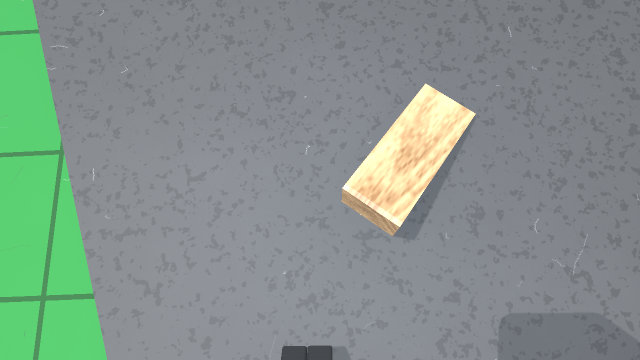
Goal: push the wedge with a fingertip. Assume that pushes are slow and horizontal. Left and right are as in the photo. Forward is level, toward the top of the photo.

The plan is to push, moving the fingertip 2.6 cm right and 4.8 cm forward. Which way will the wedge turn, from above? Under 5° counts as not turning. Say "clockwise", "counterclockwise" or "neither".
neither
